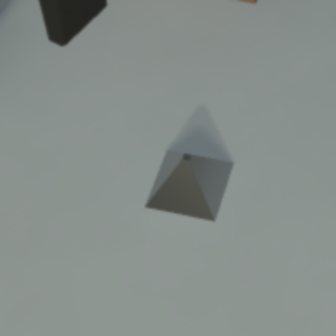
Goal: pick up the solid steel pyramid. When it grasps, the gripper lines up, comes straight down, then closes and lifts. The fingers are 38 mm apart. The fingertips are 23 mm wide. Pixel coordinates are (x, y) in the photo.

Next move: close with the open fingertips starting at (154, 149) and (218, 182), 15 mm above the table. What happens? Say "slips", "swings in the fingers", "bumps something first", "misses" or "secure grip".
slips
